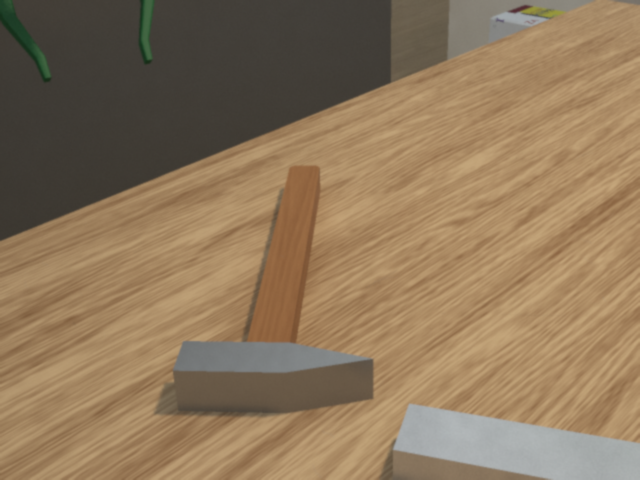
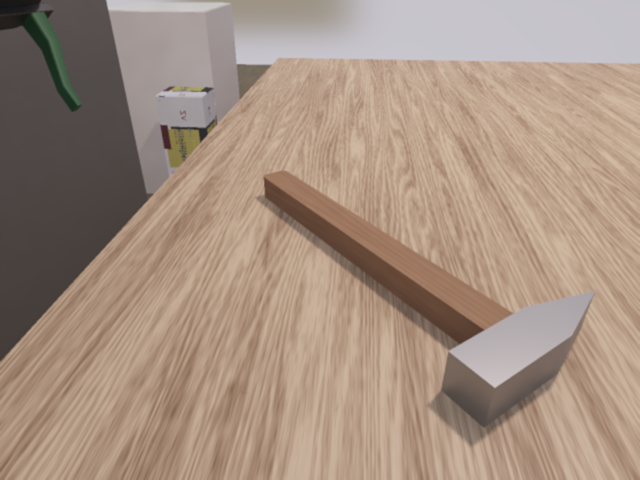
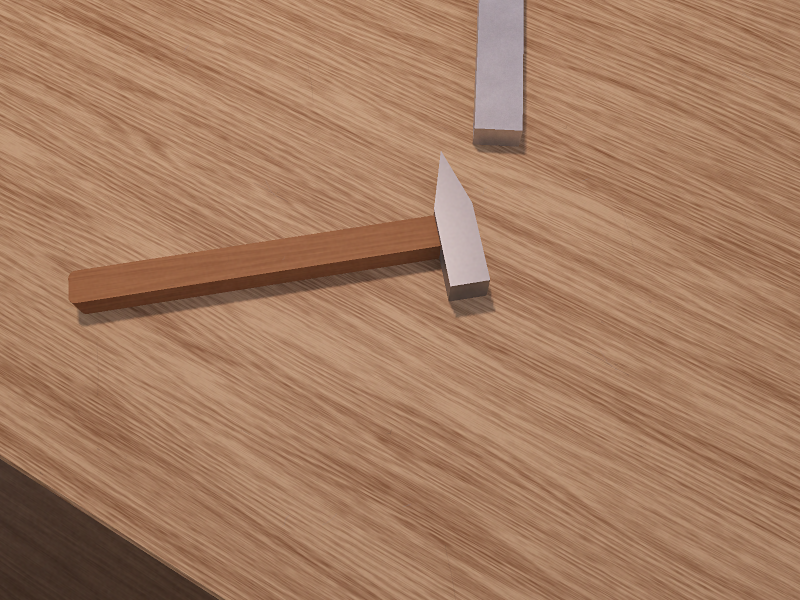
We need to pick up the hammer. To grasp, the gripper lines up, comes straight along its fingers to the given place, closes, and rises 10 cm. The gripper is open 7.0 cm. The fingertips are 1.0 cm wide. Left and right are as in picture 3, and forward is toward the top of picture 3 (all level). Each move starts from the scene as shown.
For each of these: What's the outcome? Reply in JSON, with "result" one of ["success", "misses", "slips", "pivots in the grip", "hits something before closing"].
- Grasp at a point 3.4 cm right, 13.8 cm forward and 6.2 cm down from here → {"result": "slips"}
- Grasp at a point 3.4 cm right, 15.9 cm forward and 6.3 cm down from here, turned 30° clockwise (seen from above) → {"result": "pivots in the grip"}
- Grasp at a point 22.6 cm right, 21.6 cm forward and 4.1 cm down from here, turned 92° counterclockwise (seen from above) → {"result": "misses"}
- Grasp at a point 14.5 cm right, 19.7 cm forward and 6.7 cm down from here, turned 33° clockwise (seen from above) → {"result": "pivots in the grip"}
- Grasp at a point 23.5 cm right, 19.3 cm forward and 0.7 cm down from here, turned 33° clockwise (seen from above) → {"result": "misses"}
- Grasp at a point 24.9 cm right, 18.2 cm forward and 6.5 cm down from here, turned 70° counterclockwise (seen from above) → {"result": "success"}
